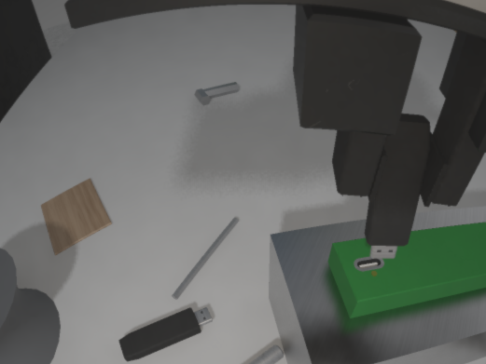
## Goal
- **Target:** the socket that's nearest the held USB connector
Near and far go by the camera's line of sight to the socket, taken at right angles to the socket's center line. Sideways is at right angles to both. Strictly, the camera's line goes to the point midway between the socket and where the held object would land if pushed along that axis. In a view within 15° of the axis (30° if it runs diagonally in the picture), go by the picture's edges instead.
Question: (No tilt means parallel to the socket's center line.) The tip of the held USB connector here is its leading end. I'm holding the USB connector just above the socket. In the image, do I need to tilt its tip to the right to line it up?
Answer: No
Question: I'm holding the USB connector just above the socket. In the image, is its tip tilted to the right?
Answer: Yes
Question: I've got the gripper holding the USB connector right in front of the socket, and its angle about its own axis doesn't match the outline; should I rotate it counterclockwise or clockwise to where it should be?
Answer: Rotate it 15° counterclockwise.
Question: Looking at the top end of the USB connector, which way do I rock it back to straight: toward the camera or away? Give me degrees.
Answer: Toward the camera, 7°
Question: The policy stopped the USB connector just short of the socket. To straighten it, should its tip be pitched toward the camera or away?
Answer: Its tip should be pitched away from the camera.
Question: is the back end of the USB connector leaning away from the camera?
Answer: yes
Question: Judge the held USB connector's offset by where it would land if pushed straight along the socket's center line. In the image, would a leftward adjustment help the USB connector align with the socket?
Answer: Yes
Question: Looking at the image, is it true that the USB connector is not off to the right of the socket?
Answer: No
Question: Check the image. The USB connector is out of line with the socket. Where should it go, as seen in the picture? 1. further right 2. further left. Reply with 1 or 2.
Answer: 2
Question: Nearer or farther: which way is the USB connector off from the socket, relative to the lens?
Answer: Nearer
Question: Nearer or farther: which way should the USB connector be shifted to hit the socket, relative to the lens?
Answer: Farther
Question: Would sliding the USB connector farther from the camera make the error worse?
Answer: No
